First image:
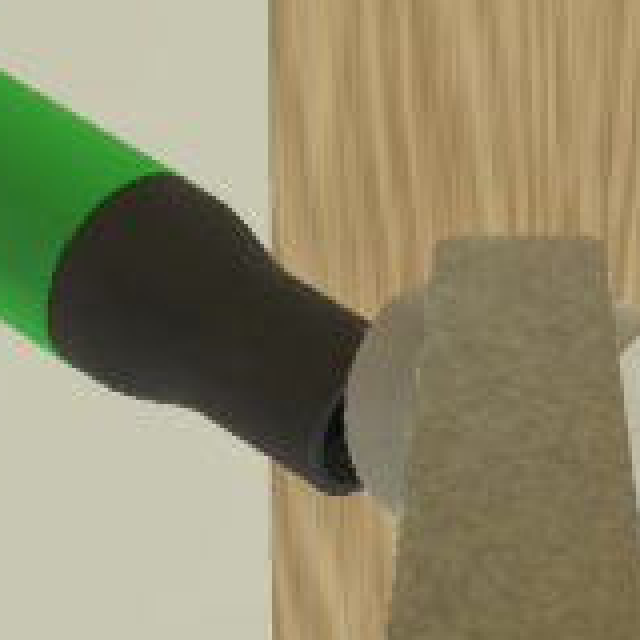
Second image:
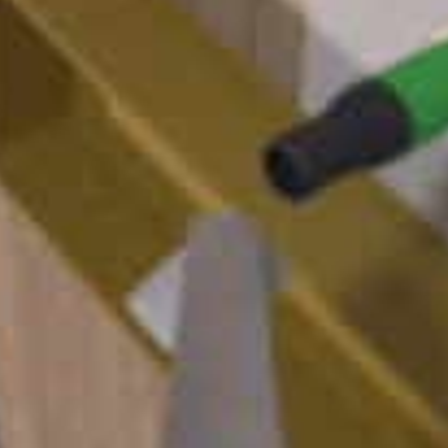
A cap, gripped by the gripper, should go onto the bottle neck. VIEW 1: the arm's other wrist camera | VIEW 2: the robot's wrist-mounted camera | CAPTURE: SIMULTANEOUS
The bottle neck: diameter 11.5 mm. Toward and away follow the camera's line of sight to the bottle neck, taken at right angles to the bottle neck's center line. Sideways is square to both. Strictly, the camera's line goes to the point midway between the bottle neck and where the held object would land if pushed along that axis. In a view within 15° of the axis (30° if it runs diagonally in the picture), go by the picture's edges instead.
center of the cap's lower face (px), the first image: (437, 397)
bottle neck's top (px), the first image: (371, 421)
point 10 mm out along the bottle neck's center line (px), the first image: (481, 489)
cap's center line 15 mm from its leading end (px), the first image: (606, 435)
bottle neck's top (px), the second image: (282, 172)
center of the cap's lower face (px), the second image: (253, 245)
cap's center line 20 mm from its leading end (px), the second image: (167, 330)
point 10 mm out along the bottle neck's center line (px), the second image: (237, 196)
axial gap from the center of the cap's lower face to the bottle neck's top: 9 mm
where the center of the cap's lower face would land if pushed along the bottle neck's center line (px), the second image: (292, 223)
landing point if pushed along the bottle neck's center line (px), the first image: (338, 337)

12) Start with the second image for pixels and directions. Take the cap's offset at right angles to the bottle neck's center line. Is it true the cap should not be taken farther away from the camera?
Yes

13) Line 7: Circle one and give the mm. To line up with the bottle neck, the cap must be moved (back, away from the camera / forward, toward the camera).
Forward, toward the camera, 5 mm

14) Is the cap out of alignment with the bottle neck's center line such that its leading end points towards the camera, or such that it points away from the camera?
towards

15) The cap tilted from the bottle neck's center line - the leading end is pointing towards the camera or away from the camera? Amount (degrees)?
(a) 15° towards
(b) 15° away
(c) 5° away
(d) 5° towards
a

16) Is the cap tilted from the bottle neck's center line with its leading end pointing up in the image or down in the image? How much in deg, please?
up, 14°

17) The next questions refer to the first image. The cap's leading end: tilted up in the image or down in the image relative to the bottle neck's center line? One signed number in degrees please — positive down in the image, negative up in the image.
+12

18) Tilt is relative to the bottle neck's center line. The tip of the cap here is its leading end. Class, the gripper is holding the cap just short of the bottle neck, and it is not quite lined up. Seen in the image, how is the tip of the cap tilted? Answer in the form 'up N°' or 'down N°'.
down 12°

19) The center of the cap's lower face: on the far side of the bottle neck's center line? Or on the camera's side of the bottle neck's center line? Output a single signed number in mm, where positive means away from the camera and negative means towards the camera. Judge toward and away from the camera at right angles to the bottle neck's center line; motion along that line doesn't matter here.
-9
